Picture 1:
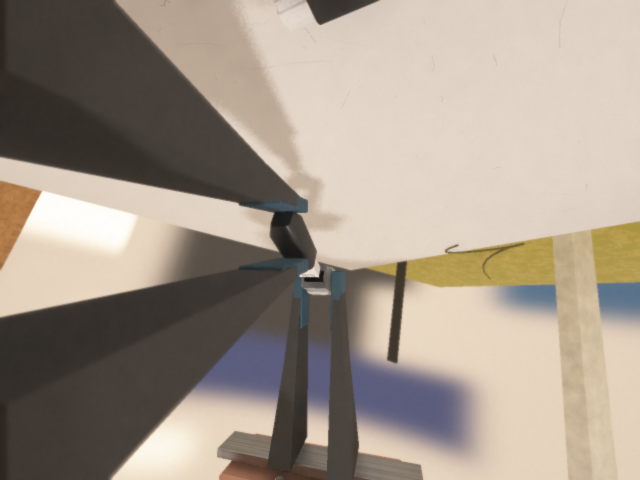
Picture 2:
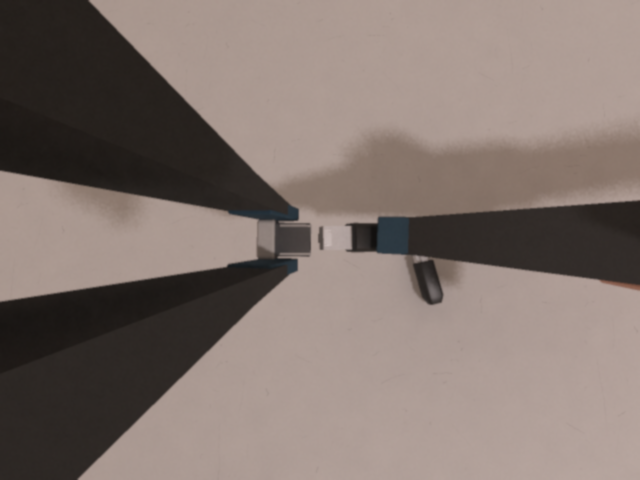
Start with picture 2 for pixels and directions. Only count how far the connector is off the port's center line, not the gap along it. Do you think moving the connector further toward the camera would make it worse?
No
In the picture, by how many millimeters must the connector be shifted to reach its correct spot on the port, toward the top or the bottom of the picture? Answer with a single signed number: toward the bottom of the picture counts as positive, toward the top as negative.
+1.0 mm
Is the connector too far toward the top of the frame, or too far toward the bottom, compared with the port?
Too far toward the top
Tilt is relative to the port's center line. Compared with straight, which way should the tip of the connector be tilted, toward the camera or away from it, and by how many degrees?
Away from the camera, 18.5°
